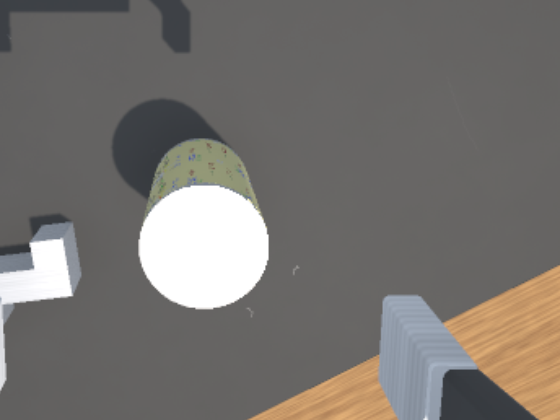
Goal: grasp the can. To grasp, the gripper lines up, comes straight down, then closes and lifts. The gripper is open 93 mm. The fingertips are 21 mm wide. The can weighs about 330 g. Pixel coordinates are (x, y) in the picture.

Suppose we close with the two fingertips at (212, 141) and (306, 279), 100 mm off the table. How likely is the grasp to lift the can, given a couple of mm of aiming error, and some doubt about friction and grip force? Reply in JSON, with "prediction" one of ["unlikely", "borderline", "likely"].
{"prediction": "unlikely"}
